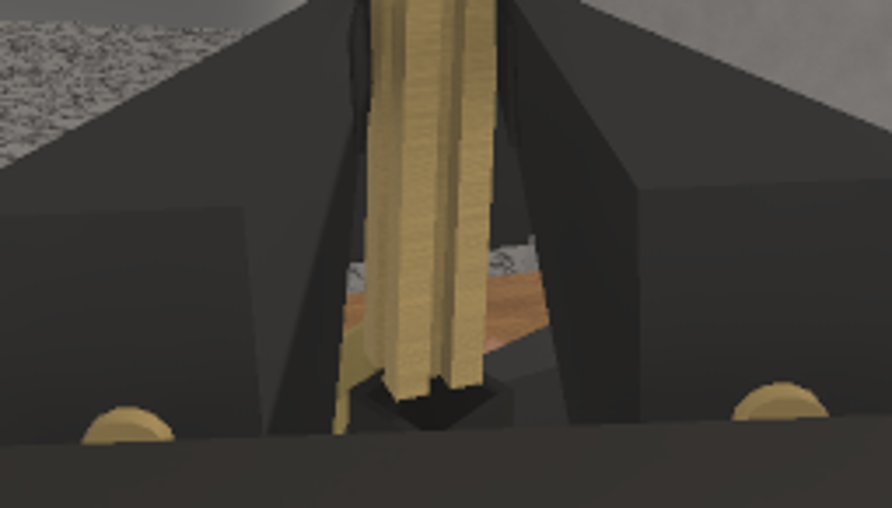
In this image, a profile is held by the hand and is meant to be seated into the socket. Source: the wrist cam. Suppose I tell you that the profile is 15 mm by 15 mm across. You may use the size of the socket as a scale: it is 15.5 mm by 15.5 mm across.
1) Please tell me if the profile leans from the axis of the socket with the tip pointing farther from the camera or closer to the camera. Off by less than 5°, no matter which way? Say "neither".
neither
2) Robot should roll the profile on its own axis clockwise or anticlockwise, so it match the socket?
anticlockwise
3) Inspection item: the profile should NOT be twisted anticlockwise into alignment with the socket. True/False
False
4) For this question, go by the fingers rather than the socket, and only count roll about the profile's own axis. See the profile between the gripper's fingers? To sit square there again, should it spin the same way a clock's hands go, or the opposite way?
It should spin the same way as a clock's hands, by 22°.
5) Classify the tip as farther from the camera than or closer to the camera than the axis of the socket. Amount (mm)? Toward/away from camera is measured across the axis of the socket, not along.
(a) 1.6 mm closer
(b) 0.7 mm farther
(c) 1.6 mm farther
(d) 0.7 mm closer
c
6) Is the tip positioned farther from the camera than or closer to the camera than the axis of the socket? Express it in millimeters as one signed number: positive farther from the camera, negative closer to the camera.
+1.6
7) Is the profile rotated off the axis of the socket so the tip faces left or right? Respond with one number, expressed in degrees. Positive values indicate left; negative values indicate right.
+1
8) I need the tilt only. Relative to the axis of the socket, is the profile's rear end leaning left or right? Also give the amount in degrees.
1° right
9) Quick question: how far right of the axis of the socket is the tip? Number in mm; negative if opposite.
-1.6
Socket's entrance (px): (431, 391)
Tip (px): (421, 366)
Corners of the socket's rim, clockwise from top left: (364, 392), (428, 352), (497, 391), (433, 435)
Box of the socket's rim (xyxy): [364, 352, 497, 435]
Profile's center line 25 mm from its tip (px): (426, 227)
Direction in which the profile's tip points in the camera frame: [-0.02, 0.97, 0.24]
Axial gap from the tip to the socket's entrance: 3.7 mm
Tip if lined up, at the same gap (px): (431, 372)
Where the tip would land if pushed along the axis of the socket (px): (421, 385)
